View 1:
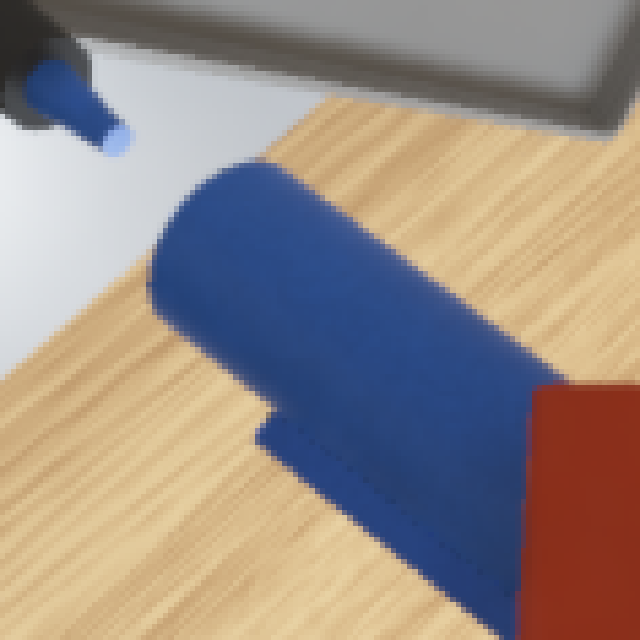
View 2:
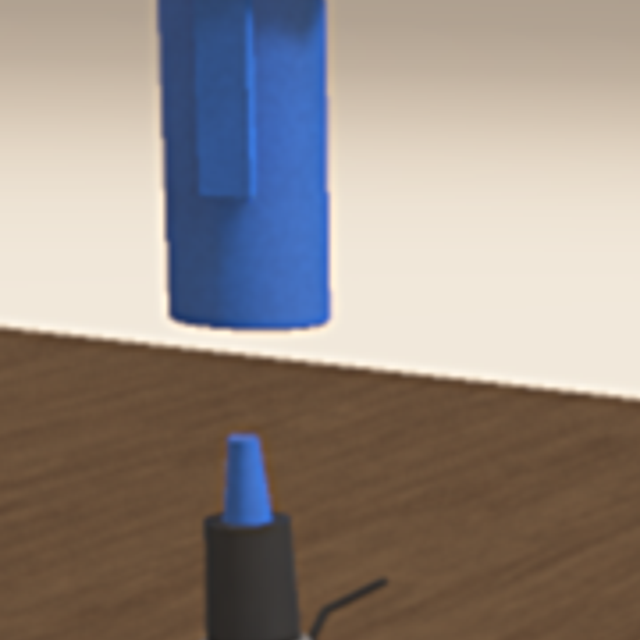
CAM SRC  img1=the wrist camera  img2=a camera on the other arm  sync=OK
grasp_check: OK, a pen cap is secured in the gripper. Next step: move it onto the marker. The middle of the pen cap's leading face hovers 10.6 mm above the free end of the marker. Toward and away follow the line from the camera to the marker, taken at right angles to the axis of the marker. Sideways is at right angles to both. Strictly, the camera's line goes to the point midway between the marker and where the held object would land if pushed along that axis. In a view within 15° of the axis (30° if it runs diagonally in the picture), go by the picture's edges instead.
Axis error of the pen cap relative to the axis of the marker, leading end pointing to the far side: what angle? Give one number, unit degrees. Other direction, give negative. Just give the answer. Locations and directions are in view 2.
-1
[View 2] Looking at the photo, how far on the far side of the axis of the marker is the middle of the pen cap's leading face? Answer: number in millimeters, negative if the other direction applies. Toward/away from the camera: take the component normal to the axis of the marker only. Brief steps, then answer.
View 2: leading end at (250, 321), marker at (242, 438)
View 1: leading end at (222, 244), marker at (118, 141)
Let g be the gap along the axis, d the offset away from view 2's camera, and s the offset to the right in view 2
s ≈ 1.1 mm
In view 2 it looks 10.0 mm out along the axis: 0.98 g + 0.21 d = 10.0
In view 1 it looks 0.9 mm across the axis (down is positive): -0.96 d - 0.28 s = 0.9
Solving: g = 10.5 mm, d = -1.3 mm
Answer: -1.3
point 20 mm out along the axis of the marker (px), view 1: (317, 305)
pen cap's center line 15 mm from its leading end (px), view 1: (382, 366)
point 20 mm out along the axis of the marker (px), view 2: (230, 208)
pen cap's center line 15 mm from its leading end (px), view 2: (245, 144)
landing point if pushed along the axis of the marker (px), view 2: (256, 440)
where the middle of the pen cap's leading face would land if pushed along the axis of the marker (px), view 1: (120, 160)
